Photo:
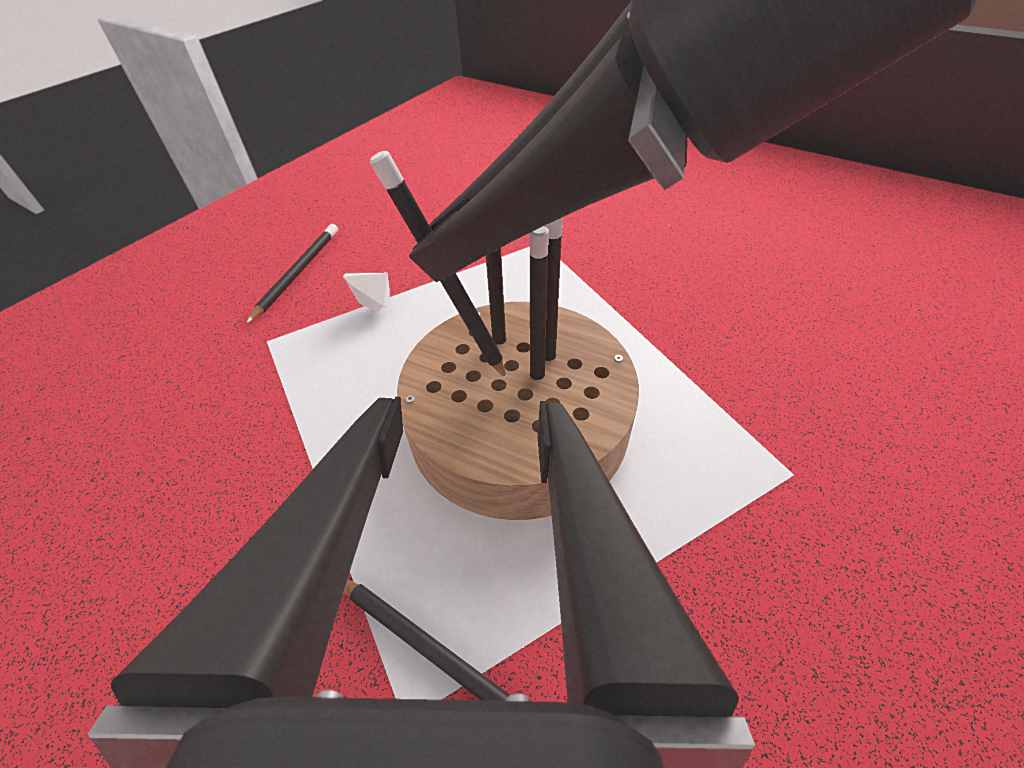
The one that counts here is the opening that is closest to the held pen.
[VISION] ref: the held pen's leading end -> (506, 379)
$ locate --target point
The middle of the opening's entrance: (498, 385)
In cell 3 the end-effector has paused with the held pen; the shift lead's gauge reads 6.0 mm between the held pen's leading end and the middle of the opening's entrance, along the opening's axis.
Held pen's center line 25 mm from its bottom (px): (488, 348)
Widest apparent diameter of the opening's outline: 16 px
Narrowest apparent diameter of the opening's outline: 12 px
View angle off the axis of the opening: 41.0°
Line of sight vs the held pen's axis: 51.3°
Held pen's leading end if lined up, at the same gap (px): (498, 378)
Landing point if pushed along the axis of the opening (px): (506, 386)
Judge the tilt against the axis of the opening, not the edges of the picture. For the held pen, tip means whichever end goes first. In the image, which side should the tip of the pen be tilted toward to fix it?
Left
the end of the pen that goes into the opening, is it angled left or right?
right
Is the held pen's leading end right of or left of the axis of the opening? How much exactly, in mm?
5 mm right
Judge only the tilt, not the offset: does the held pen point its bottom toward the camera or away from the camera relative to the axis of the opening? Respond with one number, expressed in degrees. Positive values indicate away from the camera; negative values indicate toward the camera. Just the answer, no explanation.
-6.9
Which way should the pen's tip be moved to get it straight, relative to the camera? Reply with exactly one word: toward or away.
away
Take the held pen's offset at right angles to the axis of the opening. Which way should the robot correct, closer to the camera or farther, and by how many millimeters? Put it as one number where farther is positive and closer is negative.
+1 mm
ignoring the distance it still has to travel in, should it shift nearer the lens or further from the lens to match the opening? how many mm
further from the lens, 1 mm
